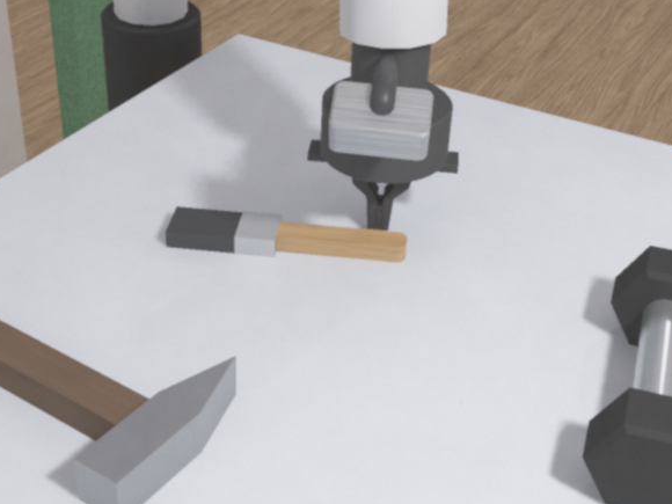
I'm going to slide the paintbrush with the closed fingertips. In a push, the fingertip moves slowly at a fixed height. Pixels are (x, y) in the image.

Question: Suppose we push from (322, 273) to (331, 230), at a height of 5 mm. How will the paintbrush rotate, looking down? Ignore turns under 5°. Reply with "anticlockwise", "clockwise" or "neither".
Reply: anticlockwise

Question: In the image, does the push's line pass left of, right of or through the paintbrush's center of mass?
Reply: Right of it

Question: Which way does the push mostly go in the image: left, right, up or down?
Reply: up
